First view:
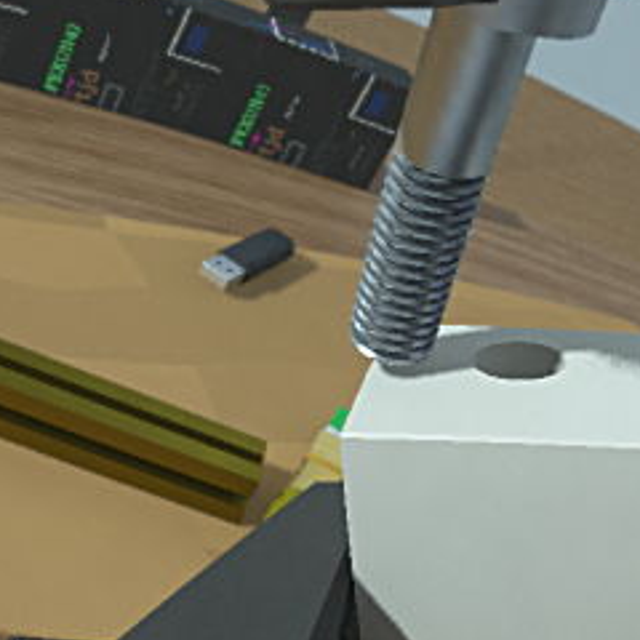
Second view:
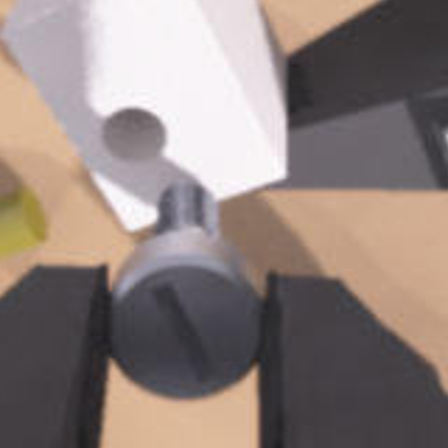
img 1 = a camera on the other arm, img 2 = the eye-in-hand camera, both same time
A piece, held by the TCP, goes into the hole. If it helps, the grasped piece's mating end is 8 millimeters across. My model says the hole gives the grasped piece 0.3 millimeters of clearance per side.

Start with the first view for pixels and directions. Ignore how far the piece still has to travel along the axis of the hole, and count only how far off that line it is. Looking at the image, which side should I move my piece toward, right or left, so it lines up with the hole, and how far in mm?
Right, 12 mm
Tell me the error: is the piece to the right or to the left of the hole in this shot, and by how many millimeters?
To the left, 12 millimeters
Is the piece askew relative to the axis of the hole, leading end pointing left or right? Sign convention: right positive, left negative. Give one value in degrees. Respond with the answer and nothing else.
-15
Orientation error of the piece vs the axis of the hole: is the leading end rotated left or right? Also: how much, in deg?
15 degrees left
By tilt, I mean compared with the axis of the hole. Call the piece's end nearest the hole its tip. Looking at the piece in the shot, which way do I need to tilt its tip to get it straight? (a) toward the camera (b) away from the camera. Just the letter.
a
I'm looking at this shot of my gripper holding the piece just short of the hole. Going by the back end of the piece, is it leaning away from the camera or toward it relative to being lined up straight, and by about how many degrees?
Toward the camera, 15°
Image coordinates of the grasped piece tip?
(391, 339)
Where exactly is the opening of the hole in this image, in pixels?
(519, 360)
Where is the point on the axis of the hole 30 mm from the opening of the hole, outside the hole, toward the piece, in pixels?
(531, 28)
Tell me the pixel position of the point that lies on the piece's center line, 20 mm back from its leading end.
(447, 141)
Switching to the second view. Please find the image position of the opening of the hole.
(134, 135)
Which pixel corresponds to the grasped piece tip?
(187, 208)
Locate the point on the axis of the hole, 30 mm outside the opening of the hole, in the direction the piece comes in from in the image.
(100, 293)
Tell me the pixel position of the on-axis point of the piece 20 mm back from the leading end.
(186, 261)
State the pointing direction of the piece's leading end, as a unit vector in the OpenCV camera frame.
[-0.03, -0.41, 0.91]
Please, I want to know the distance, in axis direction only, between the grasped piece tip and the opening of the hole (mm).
3
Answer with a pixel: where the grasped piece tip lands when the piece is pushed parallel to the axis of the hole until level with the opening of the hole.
(189, 196)
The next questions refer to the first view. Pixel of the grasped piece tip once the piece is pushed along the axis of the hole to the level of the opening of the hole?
(392, 366)
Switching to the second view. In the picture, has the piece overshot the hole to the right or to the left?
It has overshot to the right.
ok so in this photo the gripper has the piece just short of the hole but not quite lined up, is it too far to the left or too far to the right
too far to the right
